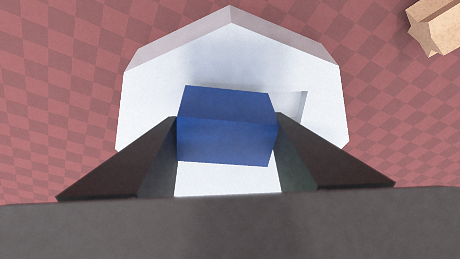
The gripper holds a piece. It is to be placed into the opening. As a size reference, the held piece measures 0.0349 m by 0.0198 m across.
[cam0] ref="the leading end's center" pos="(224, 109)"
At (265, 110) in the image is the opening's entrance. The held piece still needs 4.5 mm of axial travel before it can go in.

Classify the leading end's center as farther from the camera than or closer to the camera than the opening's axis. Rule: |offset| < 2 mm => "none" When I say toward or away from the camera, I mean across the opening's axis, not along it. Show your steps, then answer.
Leading end at (224, 109), opening at (265, 110)
Gap along the axis ≈ 4.5 mm
Pushed straight in, it lands at (224, 103)
Its miss has a component of 13.0 px closer to the camera
Scale that way ≈ 1.73 px/mm
Offset = 13.0 / 1.73 = 7.5 mm
=> Closer
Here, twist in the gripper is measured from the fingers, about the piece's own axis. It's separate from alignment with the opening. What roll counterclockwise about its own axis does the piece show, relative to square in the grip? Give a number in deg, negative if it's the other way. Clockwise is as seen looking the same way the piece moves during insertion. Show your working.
Across its leading end, its midline runs from (184, 105) to (263, 112)
Square in the fingers, that would run from (185, 110) to (264, 108)
So it's rolled about 8° clockwise
=> -8
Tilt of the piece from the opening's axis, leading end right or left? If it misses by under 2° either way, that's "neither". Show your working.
Leading end at (224, 109)
20 mm back along its center line: (225, 136)
If it were straight, that would be at (225, 141)
The difference has a component of 1.2 px right
At about 2.64 px/mm, that's 1.2 / 2.64 = 0.5 mm
Its rear end leans asin(0.5 / 20) = 1° that way, so its leading end points left
=> neither
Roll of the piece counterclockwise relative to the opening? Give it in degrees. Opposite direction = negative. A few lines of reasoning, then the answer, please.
Across its leading end, its midline runs from (184, 105) to (263, 112)
Matched to the opening, that would run from (185, 110) to (264, 108)
So it's rolled about 8° clockwise
=> -8
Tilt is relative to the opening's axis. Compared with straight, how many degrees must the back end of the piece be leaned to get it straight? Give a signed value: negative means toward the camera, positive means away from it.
+7°
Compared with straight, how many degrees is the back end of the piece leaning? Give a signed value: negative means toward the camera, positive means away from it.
-7°
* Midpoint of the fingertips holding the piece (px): (225, 126)
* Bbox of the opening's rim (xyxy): [227, 91, 308, 128]
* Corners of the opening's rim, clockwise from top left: (227, 93), (308, 91), (299, 126), (228, 128)
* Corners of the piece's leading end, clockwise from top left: (185, 84), (268, 93), (259, 130), (184, 124)
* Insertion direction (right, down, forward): [-0.03, -0.67, 0.74]
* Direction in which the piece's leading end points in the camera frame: [-0.04, -0.57, 0.82]
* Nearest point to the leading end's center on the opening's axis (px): (267, 116)
